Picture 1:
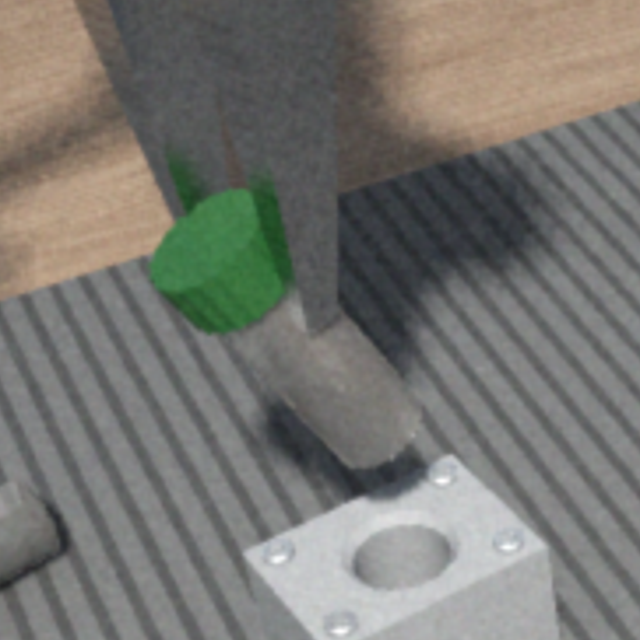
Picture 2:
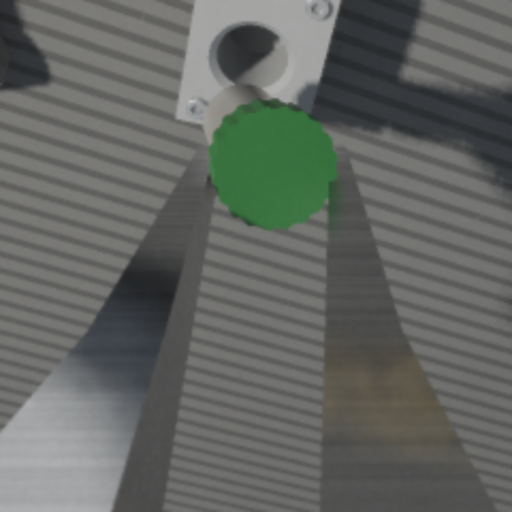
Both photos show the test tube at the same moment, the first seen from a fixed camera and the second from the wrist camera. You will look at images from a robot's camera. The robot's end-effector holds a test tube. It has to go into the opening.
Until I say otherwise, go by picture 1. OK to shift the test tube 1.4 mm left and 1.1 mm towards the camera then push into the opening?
No. Tilt the test tube's rear end 25.0° right, pivoting on its tip. Then make that move, and slide it straight in.
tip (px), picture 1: (383, 431)
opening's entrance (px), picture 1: (400, 549)
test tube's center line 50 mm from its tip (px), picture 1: (223, 259)
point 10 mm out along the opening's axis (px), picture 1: (392, 512)
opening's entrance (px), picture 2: (251, 60)
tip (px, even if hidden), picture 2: (242, 121)
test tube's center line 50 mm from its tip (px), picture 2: (272, 163)
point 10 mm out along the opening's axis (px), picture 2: (248, 78)
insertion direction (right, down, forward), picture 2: [0.00, -0.54, 0.84]
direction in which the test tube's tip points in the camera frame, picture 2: [-0.22, -0.19, 0.96]
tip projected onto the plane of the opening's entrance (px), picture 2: (252, 66)
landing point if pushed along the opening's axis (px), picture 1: (406, 544)
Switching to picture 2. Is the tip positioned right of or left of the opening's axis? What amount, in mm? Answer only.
right, 0.4 mm
